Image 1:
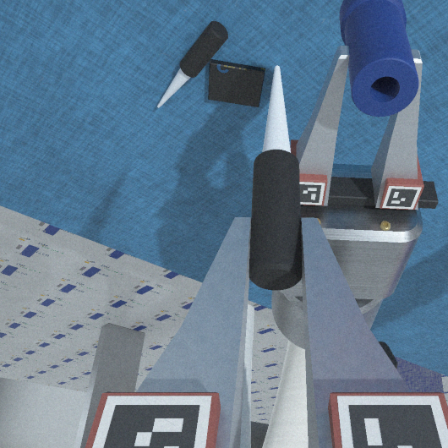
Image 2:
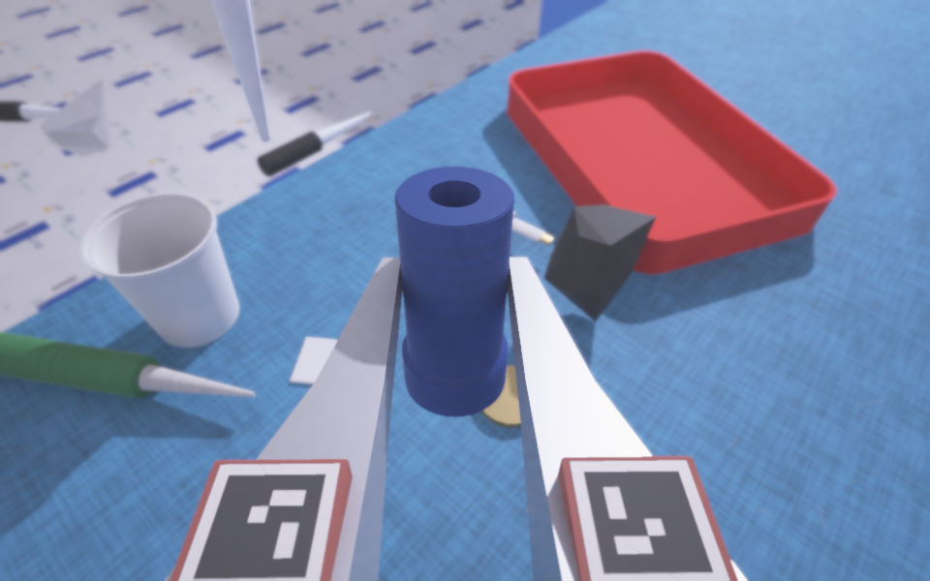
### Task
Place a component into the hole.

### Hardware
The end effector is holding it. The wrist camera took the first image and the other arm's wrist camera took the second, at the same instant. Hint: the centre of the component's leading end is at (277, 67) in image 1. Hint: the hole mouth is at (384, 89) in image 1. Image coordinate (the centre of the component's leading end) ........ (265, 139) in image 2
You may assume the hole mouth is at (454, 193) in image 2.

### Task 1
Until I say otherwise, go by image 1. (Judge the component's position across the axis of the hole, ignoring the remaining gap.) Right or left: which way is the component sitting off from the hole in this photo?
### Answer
left
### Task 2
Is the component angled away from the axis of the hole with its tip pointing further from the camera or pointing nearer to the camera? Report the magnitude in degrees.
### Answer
nearer, 6 deg
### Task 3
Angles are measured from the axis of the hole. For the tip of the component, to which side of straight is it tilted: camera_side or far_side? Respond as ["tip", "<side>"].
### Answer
["tip", "camera_side"]
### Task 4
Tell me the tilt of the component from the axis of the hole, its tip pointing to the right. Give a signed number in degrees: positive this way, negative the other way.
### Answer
-1
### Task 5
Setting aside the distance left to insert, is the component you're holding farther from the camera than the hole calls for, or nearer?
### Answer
Nearer
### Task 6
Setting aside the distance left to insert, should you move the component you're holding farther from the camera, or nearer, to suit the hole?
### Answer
Farther
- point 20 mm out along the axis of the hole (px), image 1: (391, 126)
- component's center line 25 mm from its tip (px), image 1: (276, 122)
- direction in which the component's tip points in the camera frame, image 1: [-0.01, -0.85, 0.52]
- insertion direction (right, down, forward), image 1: [0.02, -0.80, 0.60]
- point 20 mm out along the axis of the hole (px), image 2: (454, 90)
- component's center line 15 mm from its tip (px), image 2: (246, 65)
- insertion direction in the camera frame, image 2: [-0.01, 0.76, 0.65]
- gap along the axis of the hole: 6 mm
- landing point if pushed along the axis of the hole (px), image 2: (273, 168)
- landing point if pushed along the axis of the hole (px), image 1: (277, 57)
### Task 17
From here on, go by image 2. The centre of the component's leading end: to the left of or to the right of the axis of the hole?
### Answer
left
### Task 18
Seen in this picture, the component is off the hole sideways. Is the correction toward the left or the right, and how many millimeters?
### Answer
Toward the right, 35 mm
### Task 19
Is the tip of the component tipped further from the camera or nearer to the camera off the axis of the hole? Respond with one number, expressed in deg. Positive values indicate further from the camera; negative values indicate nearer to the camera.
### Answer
+6
